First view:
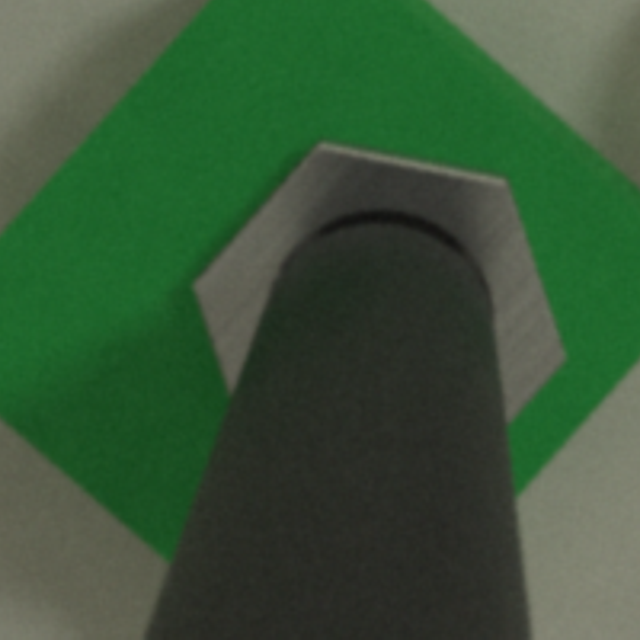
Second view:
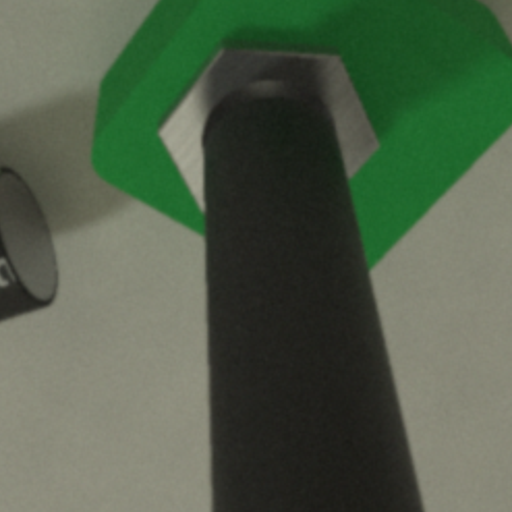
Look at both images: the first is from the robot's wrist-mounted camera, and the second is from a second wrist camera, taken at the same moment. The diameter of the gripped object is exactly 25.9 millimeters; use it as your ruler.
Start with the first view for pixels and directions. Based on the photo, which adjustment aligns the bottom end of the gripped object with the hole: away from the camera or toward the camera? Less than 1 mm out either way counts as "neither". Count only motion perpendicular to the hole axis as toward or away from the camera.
neither
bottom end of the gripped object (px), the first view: (377,341)
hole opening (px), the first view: (379,324)
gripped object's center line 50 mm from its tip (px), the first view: (356,524)
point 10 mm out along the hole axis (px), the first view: (376,350)
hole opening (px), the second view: (268,140)
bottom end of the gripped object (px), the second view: (271,157)
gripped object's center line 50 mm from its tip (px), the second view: (293,332)
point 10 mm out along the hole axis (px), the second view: (272,168)
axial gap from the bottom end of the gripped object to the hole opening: 6.5 mm
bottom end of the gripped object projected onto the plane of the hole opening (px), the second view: (268,140)
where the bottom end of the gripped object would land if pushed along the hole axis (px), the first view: (379,324)
